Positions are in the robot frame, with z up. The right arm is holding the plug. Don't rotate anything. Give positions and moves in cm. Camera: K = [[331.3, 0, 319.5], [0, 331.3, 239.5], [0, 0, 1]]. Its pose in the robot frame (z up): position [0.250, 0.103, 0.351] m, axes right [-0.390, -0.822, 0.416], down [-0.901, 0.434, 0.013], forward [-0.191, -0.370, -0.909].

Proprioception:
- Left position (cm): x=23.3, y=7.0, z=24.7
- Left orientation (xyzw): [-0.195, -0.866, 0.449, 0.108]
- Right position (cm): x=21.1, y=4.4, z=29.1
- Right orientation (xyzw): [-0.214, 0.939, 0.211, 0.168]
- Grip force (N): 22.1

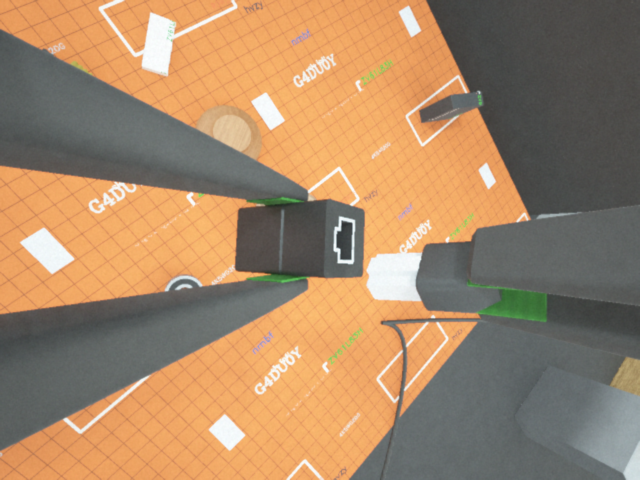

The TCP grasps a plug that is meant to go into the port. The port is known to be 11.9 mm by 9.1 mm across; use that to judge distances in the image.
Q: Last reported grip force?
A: 22.1 N

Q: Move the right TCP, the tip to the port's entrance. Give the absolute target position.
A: x=22.4, y=4.6, z=28.6
